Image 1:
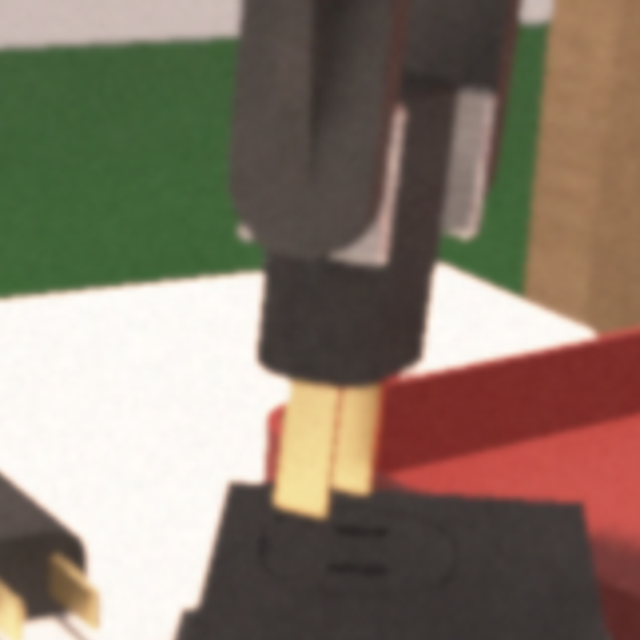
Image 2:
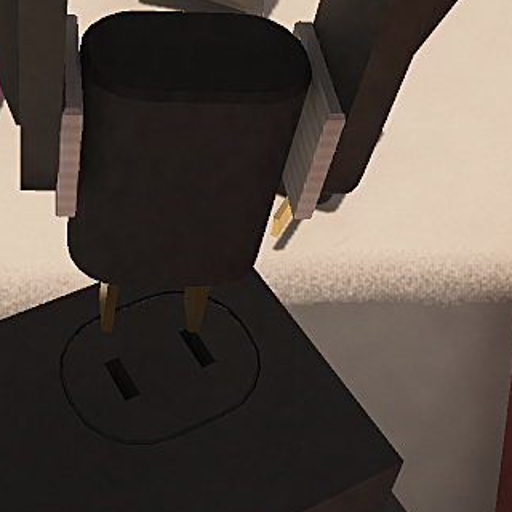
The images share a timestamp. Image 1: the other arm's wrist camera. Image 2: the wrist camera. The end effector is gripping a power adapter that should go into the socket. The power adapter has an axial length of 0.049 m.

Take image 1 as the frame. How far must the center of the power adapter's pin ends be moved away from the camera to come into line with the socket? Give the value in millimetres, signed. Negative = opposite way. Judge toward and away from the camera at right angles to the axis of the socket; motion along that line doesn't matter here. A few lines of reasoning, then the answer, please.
Image 1: tip at (324, 500), socket at (358, 549)
Image 2: tip at (148, 315), socket at (159, 362)
Let g be the gap along the axis, d the offset away from image 1's camera, and s the offset to the right in image 1
s ≈ -4.5 mm
In image 1 it looks 5.7 mm out along the axis: 0.93 g + 0.36 d = 5.7
In image 2 it looks -2.1 mm across the axis (right is positive): 0.85 d + 0.52 s = -2.1
Solving: g = 6.0 mm, d = 0.3 mm
=> -0.3
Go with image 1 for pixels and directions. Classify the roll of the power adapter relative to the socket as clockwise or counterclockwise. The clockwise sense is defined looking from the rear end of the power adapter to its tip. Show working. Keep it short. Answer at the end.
Across its tip, its midline runs from (300, 495) to (347, 506)
Matched to the socket, that would run from (298, 497) to (349, 503)
So it's rolled about 22° clockwise
=> clockwise
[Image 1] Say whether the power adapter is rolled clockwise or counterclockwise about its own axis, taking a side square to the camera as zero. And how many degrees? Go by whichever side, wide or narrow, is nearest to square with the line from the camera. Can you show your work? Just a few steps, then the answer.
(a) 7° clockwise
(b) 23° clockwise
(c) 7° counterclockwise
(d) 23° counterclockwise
Across its tip, its midline runs from (300, 495) to (347, 506)
Square to the camera, that would run from (298, 497) to (349, 503)
So it's rolled about 23° clockwise
=> b
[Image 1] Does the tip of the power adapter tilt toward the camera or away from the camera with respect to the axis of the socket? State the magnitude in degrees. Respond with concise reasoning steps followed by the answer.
If it were straight, the power adapter would be seen about 70° from end-on
It's seen about 74° from end-on
Its rear end leans 74 - 70 = 4° away from the camera, so its tip points toward the camera
=> toward, 4°
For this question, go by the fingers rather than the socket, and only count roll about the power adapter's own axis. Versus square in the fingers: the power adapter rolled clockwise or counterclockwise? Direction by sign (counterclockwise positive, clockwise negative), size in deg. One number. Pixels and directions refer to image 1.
0
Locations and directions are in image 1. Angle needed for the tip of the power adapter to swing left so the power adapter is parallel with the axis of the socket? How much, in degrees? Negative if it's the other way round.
-3
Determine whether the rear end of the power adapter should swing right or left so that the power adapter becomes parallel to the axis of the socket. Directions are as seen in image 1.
left
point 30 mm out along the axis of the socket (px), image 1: (373, 308)
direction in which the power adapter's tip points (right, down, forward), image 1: [-0.11, 0.91, 0.40]
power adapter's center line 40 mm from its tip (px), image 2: (185, 113)
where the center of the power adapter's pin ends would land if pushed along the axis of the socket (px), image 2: (147, 339)
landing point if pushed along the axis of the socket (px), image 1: (321, 546)
